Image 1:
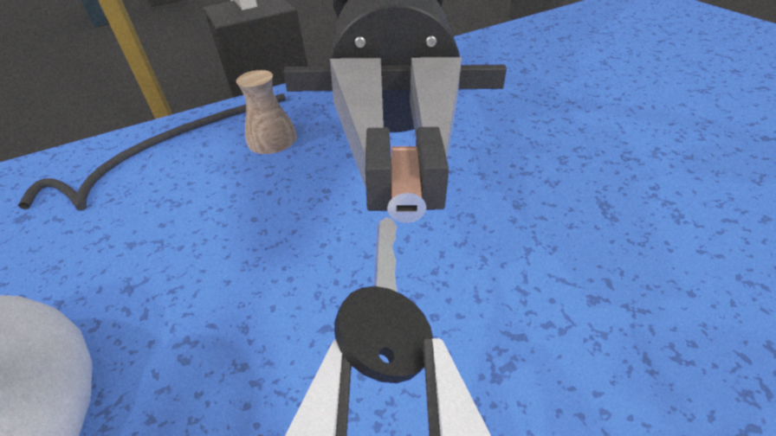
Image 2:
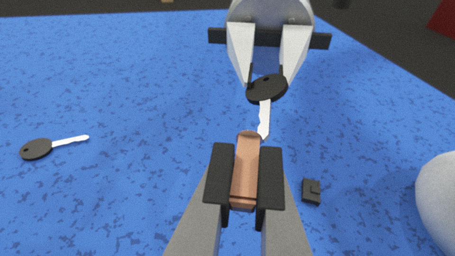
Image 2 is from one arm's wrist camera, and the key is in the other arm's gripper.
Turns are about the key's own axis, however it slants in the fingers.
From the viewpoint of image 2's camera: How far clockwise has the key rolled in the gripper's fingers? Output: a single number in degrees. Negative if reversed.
-23

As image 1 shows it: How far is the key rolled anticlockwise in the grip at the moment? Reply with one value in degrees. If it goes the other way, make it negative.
-23

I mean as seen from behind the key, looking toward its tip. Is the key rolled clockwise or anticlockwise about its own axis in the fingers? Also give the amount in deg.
clockwise, 23°
